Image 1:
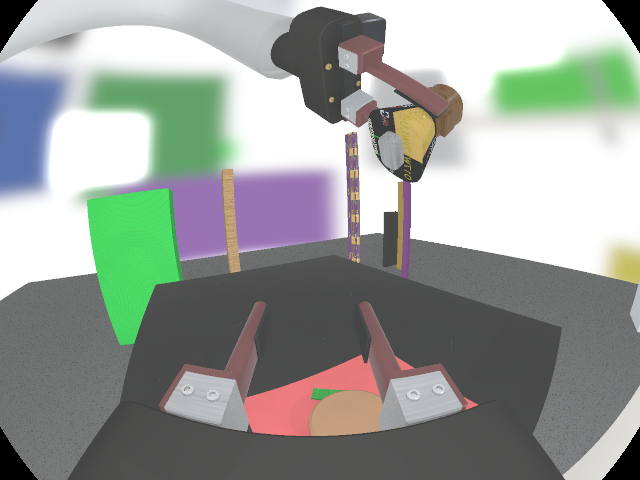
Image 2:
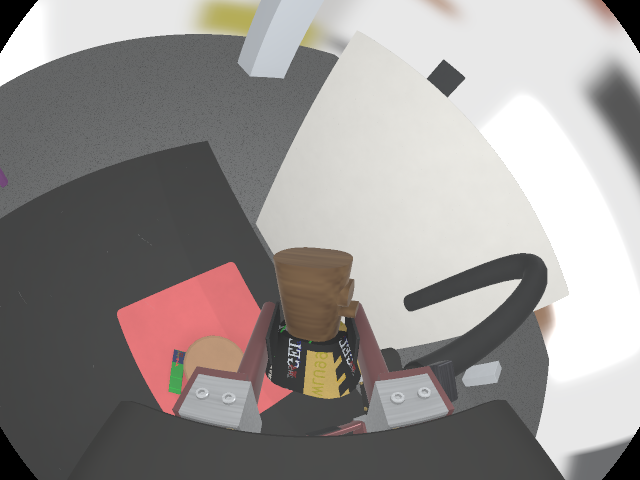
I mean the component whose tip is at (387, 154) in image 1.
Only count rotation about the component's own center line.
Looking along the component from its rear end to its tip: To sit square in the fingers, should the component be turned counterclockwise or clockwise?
counterclockwise
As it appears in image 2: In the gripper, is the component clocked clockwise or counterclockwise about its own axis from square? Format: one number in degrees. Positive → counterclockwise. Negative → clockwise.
-19
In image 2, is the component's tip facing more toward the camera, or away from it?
away
